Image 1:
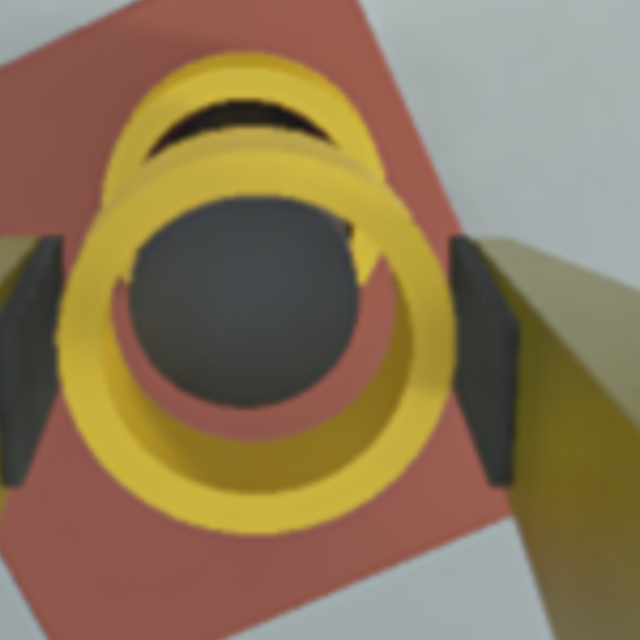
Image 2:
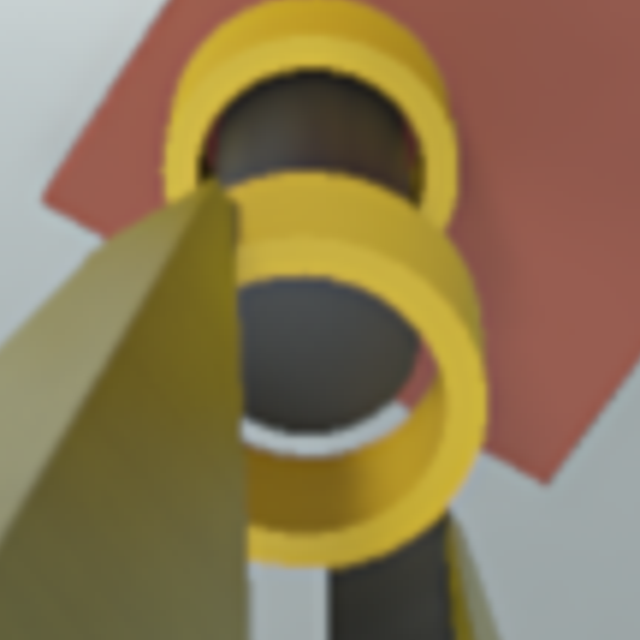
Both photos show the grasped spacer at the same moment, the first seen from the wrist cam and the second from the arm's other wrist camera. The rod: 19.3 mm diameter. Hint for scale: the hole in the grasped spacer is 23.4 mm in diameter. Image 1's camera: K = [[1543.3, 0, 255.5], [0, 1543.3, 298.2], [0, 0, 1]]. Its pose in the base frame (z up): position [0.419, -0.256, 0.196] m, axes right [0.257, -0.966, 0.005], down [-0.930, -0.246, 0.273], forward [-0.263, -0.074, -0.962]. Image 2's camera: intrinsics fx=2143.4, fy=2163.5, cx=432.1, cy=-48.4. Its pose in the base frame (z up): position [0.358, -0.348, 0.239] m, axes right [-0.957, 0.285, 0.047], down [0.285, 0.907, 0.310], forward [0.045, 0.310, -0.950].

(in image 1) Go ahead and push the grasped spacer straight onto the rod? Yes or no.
Yes. It's lined up and straight, so slide it straight on.
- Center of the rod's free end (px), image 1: [244, 299]
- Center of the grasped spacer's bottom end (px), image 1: [253, 306]
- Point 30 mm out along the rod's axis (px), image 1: [243, 427]
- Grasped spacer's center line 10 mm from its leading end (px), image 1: [256, 339]
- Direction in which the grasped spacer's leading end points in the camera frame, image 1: [-0.03, -0.24, 0.97]
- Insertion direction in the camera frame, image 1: [0.00, -0.27, 0.96]
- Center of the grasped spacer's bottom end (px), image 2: [308, 332]
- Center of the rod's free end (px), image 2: [309, 337]
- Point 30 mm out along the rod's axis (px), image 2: [306, 537]
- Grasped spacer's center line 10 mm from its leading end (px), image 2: [302, 391]
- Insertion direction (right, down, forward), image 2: [-0.05, -0.31, 0.95]
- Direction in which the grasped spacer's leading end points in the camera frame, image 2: [-0.01, -0.31, 0.95]
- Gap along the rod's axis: 0.07 cm
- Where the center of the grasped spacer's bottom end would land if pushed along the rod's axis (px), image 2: [308, 328]
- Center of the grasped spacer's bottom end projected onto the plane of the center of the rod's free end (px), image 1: [253, 304]
